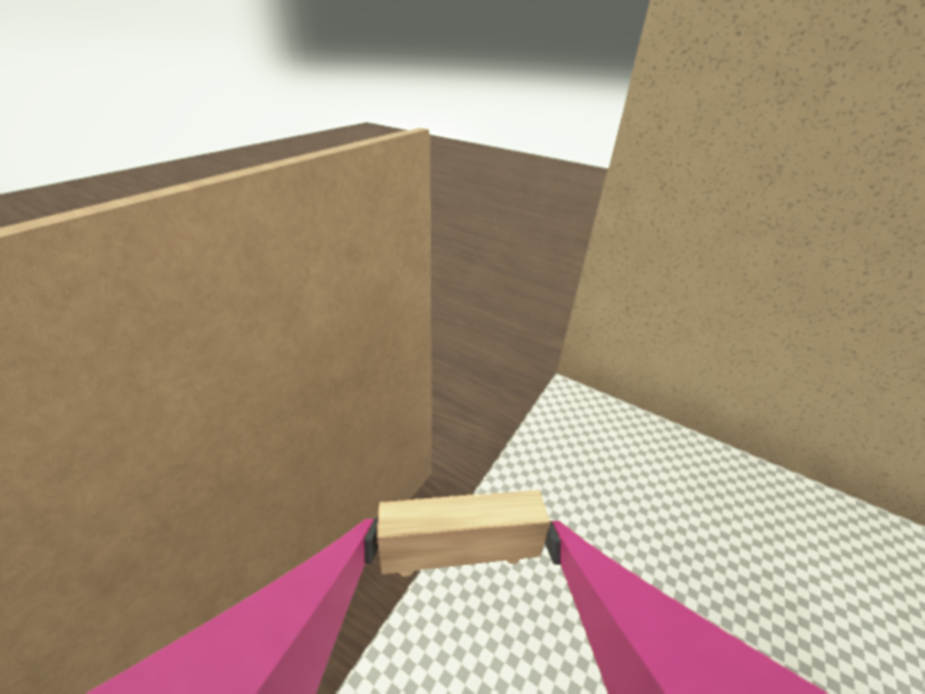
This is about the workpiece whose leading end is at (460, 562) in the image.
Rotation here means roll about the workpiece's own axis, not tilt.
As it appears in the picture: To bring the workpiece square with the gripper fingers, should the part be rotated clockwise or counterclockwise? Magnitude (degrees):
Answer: Clockwise, 8 degrees

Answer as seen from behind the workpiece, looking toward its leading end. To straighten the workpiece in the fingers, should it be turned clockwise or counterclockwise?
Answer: Clockwise

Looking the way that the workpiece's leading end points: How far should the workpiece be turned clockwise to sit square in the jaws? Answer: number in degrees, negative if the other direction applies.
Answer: 8

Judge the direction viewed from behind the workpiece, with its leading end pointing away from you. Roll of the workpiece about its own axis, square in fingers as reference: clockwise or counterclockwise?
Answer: Counterclockwise

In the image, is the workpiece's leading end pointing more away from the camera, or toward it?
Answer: Away
